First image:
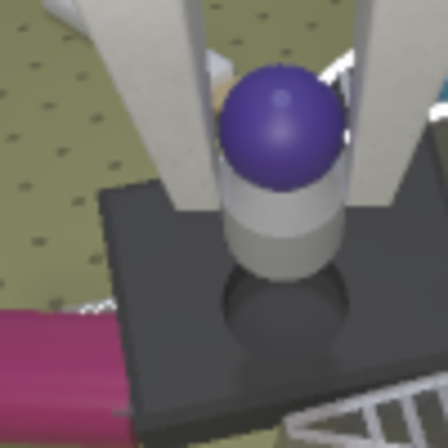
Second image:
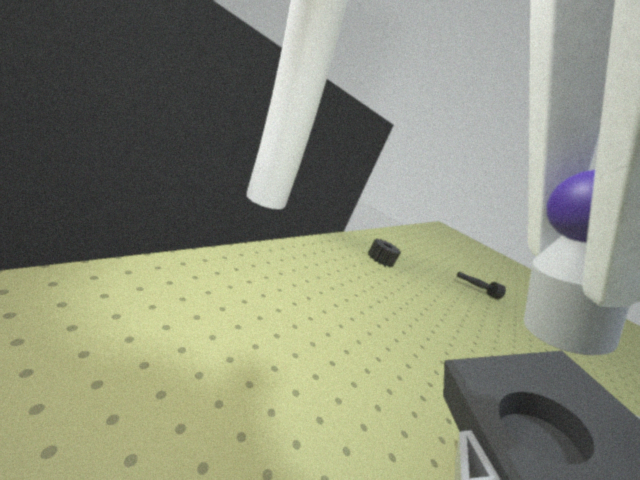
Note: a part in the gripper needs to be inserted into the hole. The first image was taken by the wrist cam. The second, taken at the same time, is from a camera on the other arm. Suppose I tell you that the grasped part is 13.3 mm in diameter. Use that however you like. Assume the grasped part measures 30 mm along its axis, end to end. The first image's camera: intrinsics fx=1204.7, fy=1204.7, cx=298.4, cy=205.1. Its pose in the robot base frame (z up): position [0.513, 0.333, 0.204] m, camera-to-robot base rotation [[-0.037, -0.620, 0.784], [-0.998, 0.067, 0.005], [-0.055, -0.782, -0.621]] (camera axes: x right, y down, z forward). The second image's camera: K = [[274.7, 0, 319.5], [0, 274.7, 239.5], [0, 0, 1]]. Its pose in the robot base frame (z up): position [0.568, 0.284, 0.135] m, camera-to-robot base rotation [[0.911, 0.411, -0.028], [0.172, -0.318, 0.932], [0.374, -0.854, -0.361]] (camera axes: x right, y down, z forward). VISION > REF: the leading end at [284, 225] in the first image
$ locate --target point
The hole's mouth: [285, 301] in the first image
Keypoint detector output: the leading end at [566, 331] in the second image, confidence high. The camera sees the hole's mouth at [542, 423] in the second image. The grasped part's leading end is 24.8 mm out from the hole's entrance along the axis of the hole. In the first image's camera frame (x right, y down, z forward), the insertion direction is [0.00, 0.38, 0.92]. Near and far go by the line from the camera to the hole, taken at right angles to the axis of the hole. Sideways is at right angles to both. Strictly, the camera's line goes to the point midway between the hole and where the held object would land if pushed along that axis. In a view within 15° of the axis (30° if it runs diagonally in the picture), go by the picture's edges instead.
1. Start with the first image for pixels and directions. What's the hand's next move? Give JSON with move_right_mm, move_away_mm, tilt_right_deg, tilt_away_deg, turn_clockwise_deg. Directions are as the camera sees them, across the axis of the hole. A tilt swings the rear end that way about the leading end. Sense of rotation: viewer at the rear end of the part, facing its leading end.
{"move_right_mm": 0.0, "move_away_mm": -0.7, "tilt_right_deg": 0, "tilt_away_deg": 0, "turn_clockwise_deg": 0}
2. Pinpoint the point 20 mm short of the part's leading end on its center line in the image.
[282, 148]
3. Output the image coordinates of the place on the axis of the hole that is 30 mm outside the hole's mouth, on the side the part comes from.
[283, 214]
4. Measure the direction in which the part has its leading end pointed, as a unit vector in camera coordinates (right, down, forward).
[0.00, 0.39, 0.92]
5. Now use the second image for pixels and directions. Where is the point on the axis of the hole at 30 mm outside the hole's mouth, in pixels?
[566, 308]
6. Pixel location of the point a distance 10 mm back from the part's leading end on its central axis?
[576, 285]
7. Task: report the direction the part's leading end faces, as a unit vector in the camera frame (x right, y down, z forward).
[0.12, 0.94, 0.33]
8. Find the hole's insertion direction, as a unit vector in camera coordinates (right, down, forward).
[0.12, 0.94, 0.33]
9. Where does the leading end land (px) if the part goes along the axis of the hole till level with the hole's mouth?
[546, 424]
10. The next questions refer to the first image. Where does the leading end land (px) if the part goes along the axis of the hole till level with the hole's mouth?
[285, 295]
